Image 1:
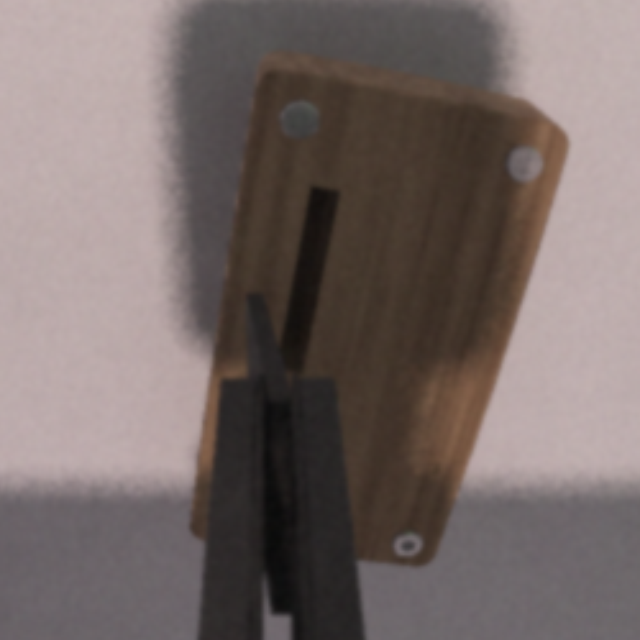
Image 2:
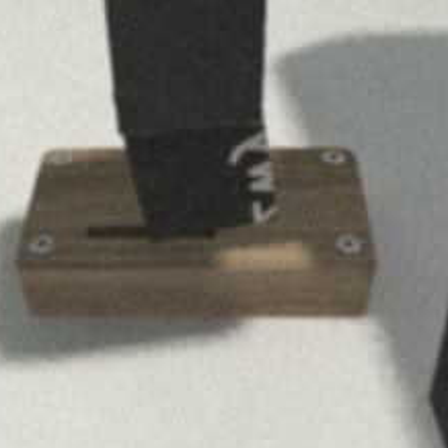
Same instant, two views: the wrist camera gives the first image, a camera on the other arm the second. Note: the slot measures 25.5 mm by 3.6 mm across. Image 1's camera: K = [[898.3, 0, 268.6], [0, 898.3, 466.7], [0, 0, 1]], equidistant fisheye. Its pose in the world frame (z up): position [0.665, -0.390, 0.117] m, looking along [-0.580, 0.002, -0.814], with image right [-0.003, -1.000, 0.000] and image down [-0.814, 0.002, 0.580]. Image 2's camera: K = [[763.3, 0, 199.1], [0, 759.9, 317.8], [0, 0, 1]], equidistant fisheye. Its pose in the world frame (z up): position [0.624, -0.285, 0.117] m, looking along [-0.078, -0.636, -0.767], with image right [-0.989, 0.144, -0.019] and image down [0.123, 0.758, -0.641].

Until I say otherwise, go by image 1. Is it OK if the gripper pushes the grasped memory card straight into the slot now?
No. Tilt the grasped memory card's tail end 5.4° left and 7.1° to the far side, pivoting on its leading end. Roll it 9.2° clockwise, as seen from its tail end. Shift the grasped memory card 0.007 m right and 0.011 m to the near side. Then guide it straight in.
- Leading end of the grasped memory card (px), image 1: [255, 384]
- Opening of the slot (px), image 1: [306, 284]
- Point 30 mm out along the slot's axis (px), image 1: [318, 411]
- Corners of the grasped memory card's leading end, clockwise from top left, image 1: [245, 293], [262, 292], [264, 467], [248, 468]
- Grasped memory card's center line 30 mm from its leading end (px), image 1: [279, 505]
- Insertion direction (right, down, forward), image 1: [0.00, -0.58, 0.81]
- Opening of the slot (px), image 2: [150, 231]
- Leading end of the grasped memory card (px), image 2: [213, 228]
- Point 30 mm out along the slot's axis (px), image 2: [139, 104]
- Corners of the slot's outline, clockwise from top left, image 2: [86, 225], [215, 225], [215, 237], [84, 238]
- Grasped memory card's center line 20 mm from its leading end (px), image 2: [196, 139]
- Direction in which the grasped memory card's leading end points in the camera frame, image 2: [0.16, 0.69, 0.71]
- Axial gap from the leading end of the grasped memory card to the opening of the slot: 0.005 m
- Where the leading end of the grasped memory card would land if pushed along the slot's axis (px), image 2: [213, 247]
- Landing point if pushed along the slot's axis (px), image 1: [255, 364]

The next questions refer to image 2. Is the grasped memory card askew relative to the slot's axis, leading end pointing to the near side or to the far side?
Near side
